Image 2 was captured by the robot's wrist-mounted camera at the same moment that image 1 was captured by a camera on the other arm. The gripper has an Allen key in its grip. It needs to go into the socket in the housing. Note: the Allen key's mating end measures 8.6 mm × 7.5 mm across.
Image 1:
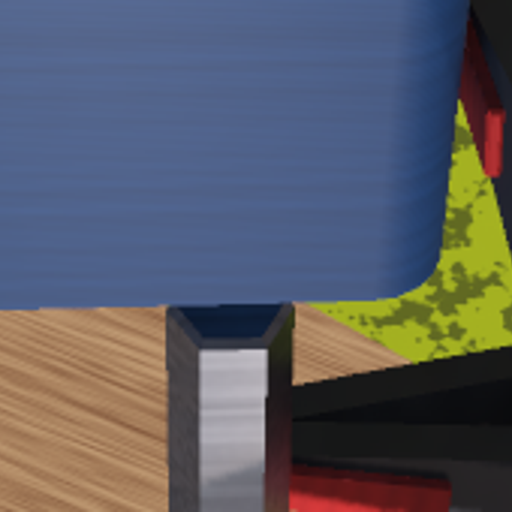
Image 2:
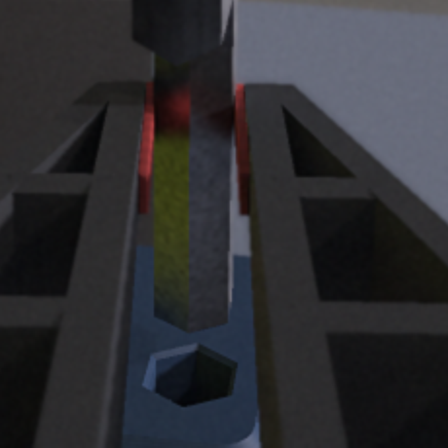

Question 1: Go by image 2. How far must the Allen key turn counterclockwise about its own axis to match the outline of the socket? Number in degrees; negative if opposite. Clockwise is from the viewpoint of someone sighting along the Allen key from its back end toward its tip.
-1

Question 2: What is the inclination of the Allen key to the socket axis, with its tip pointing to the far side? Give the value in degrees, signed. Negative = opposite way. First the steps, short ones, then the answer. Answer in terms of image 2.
Tip at [193, 311]
30 mm back along its center line: [195, 45]
If it were straight, that would be at [196, 42]
The difference has a component of 3.3 px to the near side
At about 4.22 px/mm, that's 3.3 / 4.22 = 0.8 mm
Its back end leans asin(0.8 / 30) = 2° that way, so its tip points to the far side
Answer: 2

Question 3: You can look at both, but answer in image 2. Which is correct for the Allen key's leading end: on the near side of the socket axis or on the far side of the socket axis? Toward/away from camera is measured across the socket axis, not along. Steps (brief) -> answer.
Image 2: tip at [193, 311], socket at [190, 374]
Image 1: tip at [230, 302], socket at [244, 218]
Let g be the gap along the axis, d the offset away from image 2's camera, and s the offset to the right in image 2
s ≈ 0.2 mm
In image 2 it looks 6.2 mm out along the axis: 0.79 g + 0.61 d = 6.2
In image 1 it looks -0.7 mm across the axis (right is positive): -1.0 d - 0.02 s = -0.7
Solving: g = 7.3 mm, d = 0.7 mm
Answer: far side
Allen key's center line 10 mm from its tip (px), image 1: [229, 407]
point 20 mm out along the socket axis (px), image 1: [234, 433]
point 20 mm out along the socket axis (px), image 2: [192, 205]
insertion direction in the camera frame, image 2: [0.00, 0.94, 0.34]
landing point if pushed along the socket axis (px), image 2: [193, 370]
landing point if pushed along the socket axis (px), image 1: [233, 220]
